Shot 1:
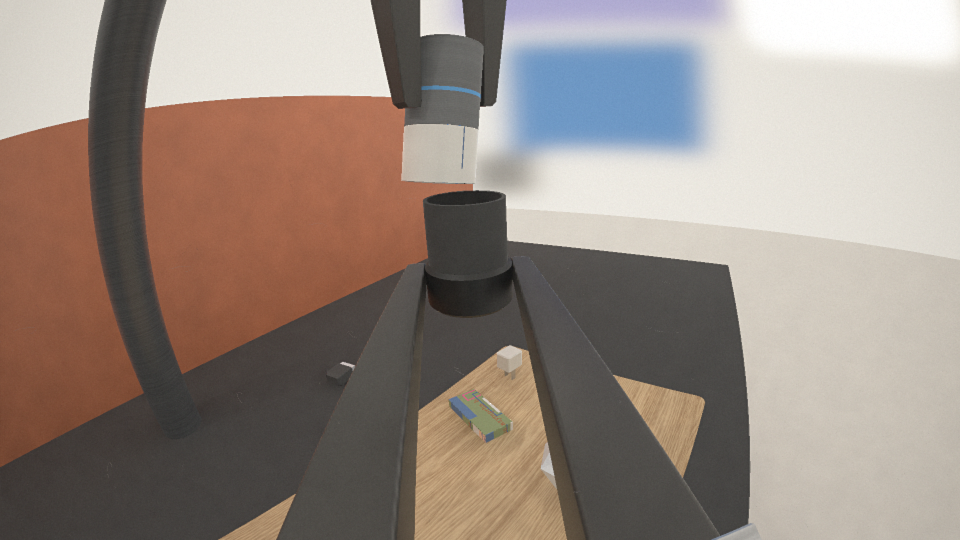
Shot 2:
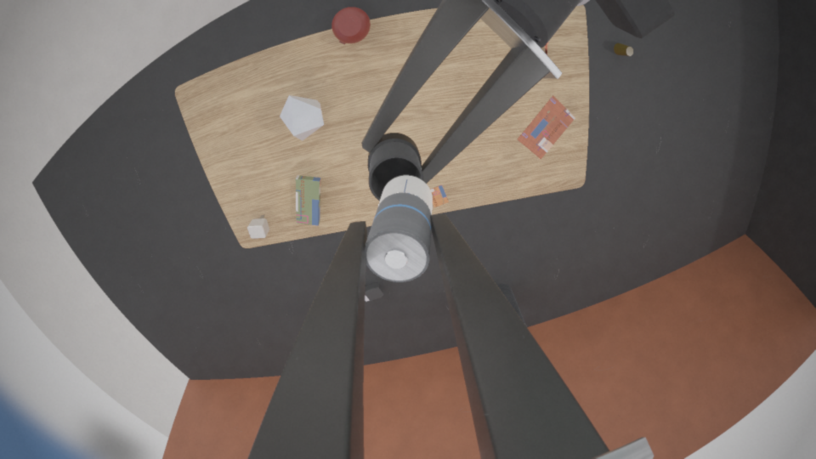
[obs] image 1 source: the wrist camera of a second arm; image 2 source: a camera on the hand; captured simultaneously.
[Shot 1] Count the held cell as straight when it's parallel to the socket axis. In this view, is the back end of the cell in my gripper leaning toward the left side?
No
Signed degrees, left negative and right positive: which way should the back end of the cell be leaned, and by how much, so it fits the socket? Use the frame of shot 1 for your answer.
-7°
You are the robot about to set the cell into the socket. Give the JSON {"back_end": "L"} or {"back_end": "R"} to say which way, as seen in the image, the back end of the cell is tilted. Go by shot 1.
{"back_end": "R"}
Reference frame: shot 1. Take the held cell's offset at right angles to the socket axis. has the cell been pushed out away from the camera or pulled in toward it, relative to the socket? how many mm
pushed out away from the camera, 2 mm
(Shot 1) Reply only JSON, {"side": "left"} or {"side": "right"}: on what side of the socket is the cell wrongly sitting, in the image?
{"side": "left"}
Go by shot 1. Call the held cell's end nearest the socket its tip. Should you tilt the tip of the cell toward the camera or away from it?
away
